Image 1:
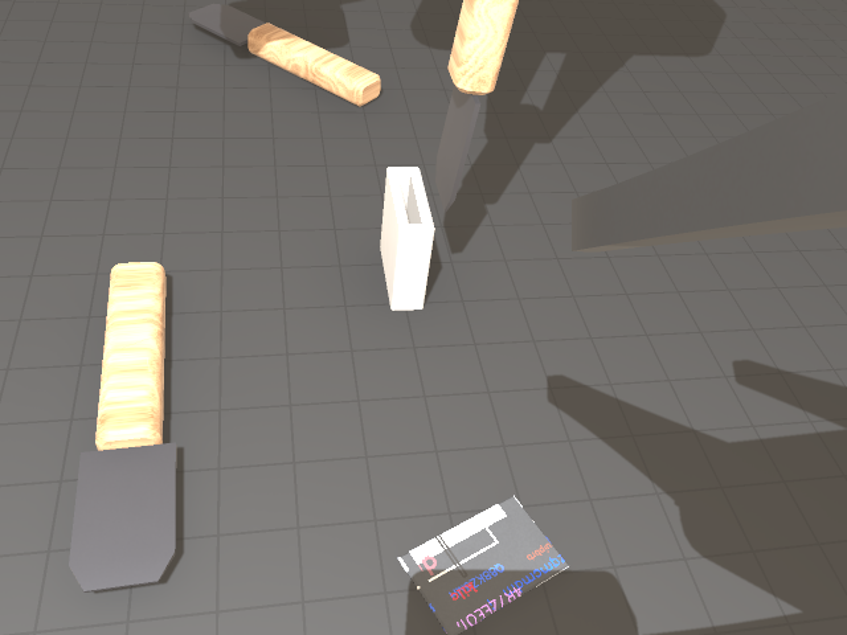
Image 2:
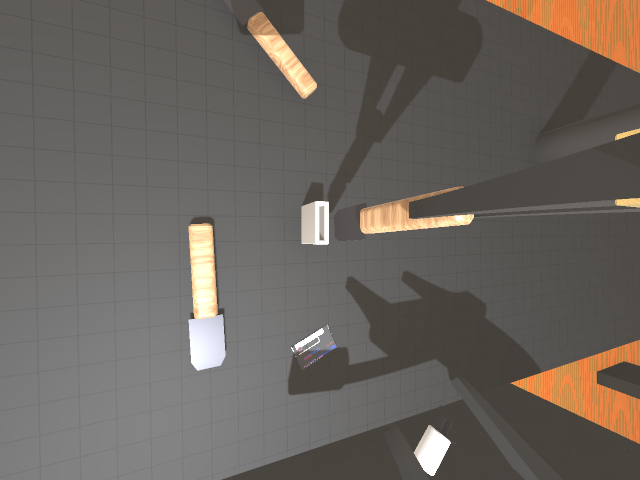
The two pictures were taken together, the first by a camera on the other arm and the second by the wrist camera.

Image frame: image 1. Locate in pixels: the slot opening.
(410, 196)

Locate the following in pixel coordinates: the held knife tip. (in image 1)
(440, 196)

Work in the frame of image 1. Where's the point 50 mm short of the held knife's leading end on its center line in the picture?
(472, 70)

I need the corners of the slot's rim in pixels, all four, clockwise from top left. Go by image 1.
(398, 172), (410, 172), (422, 223), (409, 223)

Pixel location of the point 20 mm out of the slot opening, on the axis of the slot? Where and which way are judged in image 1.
(415, 151)

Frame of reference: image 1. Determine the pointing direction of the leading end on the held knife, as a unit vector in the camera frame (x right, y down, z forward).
[-0.20, 0.73, 0.66]

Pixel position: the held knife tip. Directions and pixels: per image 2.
(334, 226)

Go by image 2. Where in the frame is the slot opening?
(322, 222)

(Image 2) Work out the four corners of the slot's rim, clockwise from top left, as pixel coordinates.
(319, 205), (324, 205), (324, 239), (319, 239)

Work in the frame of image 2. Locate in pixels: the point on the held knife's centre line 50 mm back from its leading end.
(369, 220)

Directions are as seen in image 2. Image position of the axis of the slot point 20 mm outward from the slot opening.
(331, 221)

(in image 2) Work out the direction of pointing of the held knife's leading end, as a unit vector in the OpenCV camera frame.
[-0.48, 0.04, 0.88]

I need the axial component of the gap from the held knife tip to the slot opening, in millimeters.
2.5 mm

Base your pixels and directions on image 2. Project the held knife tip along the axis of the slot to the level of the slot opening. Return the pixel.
(333, 226)

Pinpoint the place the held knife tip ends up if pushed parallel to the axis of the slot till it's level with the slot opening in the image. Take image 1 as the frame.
(440, 201)

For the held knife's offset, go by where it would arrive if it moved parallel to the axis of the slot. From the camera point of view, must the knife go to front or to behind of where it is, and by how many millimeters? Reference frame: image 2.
To front, 10.4 mm

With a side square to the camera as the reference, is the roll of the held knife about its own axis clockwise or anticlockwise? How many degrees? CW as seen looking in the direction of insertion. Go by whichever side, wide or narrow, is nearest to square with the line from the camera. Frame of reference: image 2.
clockwise, 9°

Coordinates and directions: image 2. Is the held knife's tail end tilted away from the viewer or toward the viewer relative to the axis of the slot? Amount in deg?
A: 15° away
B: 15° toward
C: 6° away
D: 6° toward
C

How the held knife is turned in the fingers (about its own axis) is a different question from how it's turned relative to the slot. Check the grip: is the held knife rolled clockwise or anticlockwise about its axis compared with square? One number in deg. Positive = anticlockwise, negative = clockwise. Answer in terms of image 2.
0

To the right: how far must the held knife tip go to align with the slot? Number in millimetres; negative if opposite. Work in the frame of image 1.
-11.3

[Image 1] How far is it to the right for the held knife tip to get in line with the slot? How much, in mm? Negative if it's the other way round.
-11.3
